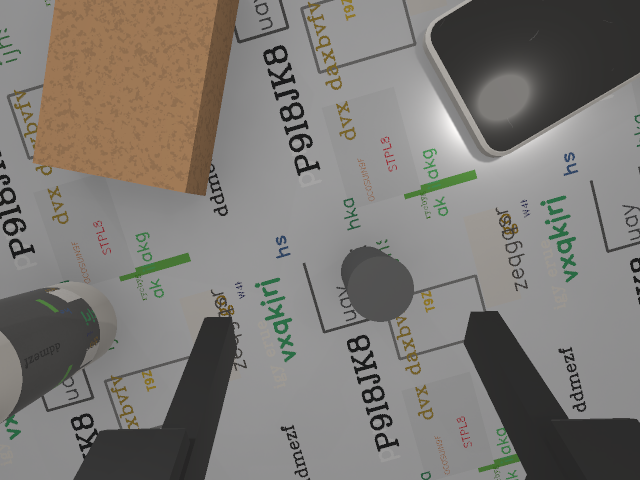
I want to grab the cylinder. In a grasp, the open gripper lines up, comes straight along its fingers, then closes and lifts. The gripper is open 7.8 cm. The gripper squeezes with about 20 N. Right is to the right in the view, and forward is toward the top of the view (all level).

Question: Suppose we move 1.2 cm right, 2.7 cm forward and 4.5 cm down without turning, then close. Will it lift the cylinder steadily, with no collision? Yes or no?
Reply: Yes
